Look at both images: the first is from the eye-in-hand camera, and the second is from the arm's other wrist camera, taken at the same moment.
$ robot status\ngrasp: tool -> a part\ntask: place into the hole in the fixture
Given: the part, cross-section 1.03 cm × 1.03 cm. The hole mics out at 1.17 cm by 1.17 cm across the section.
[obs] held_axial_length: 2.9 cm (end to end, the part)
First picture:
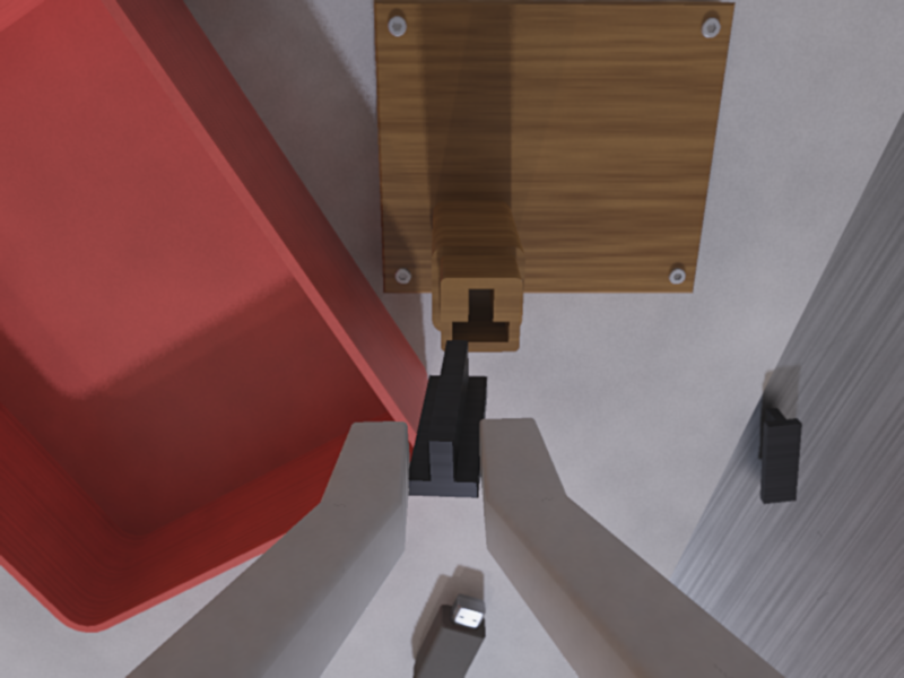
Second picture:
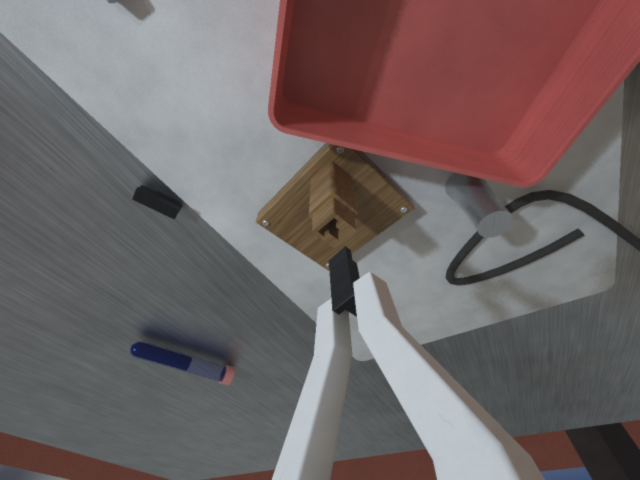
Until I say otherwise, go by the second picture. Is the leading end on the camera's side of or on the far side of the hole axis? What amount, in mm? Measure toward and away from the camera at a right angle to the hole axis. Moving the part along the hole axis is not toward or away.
2.8 mm to the camera's side

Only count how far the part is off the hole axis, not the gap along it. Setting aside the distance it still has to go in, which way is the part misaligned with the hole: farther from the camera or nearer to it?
Nearer

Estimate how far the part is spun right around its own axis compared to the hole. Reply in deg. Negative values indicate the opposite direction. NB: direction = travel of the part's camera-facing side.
-1.8

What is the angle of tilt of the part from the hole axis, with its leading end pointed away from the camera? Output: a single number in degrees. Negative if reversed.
6.5

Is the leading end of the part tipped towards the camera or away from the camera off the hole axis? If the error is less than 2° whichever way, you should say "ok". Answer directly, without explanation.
away

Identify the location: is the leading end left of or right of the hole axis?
right

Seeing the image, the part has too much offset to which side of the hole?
The right

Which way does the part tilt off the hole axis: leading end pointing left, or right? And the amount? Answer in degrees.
1.8° left

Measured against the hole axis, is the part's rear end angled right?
yes

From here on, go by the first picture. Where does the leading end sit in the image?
[458, 365]

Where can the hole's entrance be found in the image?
[480, 316]

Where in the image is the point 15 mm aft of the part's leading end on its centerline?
[450, 413]

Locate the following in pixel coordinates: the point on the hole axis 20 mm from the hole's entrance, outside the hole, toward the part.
[486, 359]

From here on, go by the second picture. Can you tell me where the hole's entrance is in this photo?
[334, 231]

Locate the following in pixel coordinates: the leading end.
[345, 259]

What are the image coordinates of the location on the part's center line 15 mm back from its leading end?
[348, 282]

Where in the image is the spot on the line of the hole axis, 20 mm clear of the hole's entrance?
[335, 259]

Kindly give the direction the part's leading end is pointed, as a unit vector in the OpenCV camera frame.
[-0.02, -0.55, 0.83]

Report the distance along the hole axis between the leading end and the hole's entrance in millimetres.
23.5 mm

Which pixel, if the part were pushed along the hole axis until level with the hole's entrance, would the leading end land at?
[342, 226]

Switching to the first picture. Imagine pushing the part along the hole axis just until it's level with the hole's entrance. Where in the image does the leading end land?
[455, 313]

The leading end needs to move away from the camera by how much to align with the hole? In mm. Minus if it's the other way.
1.1
